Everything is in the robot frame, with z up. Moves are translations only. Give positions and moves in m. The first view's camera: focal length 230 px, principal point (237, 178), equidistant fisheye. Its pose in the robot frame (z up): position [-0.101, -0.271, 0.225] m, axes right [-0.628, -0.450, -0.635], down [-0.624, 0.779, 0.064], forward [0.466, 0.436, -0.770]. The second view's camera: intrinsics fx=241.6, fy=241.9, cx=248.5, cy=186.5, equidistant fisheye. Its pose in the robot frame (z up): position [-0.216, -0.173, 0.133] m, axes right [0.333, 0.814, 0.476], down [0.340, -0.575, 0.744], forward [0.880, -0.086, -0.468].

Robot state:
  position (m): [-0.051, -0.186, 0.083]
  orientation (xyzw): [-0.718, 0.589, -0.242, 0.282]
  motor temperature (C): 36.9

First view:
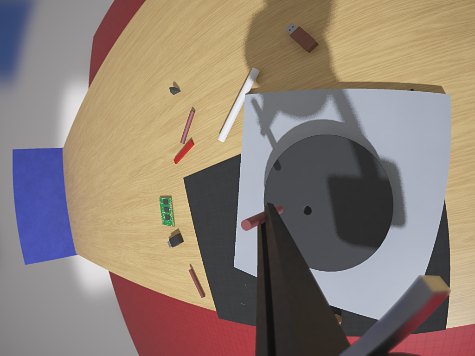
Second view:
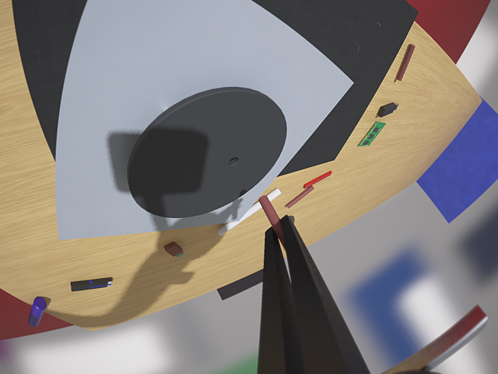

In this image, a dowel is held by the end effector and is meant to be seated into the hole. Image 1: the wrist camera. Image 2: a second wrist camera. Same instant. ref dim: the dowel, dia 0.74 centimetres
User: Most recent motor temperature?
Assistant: 36.9 C
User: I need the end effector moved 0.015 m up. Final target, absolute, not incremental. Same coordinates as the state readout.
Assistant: [-0.051, -0.186, 0.098]
